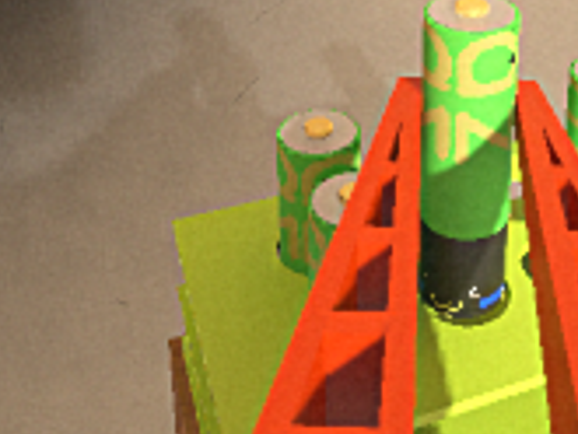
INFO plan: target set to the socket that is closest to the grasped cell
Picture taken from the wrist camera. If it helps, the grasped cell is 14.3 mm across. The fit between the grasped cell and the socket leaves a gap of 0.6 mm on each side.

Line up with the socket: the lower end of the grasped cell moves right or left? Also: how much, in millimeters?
Right, 1 mm
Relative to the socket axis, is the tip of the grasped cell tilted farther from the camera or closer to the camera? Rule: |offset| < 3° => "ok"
ok
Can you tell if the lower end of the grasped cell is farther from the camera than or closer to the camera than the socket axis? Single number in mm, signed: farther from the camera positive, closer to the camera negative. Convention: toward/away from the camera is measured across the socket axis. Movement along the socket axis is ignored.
-2
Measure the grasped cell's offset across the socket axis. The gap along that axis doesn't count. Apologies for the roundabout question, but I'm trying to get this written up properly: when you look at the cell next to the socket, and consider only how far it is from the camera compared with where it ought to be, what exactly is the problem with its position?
It's too close to the camera
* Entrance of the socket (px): (464, 290)
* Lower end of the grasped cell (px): (460, 287)
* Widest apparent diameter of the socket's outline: 92 px
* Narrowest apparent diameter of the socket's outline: 67 px
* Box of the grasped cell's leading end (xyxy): [417, 256, 504, 320]
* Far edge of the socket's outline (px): (465, 258)
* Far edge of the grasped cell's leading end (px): (462, 256)
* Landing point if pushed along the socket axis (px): (460, 299)
